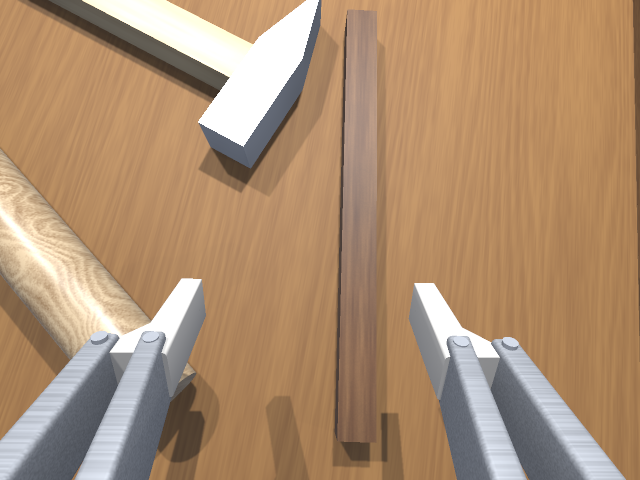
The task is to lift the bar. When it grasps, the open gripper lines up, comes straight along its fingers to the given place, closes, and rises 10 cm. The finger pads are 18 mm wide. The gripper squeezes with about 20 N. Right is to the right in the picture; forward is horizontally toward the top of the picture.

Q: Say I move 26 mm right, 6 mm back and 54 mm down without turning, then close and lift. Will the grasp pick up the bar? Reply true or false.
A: true

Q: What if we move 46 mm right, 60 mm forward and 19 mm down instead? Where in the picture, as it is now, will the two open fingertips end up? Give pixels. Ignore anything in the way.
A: (318, 176) and (487, 180)

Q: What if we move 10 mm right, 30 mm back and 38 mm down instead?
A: (241, 370) and (415, 372)

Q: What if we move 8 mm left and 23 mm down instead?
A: (199, 303) and (381, 306)

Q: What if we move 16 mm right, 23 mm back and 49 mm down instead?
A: (257, 354) and (420, 356)
